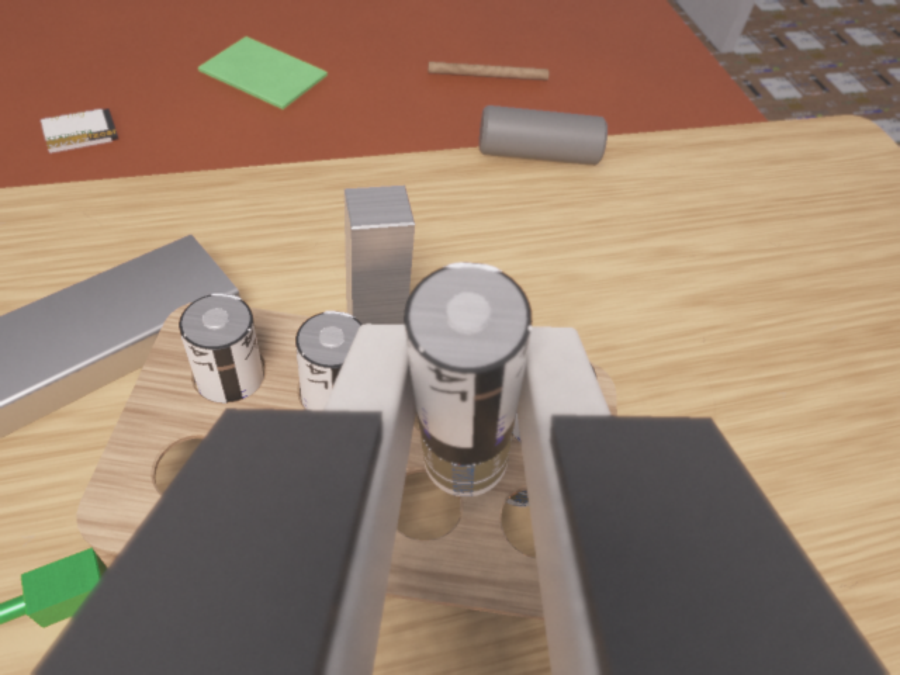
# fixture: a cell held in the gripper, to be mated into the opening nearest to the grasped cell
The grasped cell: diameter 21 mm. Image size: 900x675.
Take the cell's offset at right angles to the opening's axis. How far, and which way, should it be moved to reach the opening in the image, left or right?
8.4 mm left
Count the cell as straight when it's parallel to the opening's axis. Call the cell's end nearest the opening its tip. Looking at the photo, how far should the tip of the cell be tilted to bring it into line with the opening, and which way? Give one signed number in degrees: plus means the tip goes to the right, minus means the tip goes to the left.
-5°
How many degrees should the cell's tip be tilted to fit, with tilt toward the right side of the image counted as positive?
-5°
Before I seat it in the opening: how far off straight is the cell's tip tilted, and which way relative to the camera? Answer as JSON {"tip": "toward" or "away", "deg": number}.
{"tip": "away", "deg": 10}
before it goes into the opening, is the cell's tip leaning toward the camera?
no
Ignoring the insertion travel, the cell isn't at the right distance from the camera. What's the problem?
It's too close to the camera.
